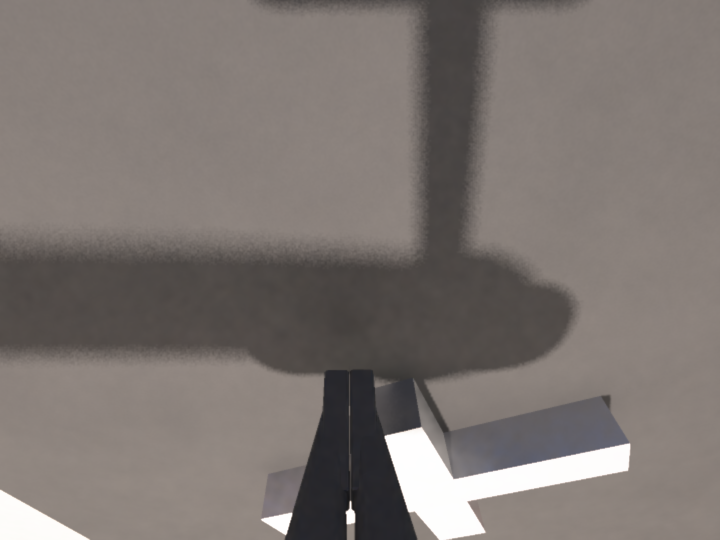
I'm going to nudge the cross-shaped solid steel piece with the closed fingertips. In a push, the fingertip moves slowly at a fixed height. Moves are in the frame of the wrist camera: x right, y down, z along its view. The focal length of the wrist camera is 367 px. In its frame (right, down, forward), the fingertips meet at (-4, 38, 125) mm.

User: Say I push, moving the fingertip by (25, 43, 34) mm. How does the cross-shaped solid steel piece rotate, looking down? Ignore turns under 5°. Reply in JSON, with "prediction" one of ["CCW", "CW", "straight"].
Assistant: {"prediction": "straight"}

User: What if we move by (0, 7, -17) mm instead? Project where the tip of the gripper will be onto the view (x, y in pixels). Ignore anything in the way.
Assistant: (347, 424)

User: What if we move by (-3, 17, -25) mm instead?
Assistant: (335, 473)

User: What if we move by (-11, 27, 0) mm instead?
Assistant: (317, 462)

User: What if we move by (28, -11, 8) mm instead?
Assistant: (426, 346)

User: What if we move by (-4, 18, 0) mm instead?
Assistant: (336, 436)

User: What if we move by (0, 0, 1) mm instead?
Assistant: (349, 381)
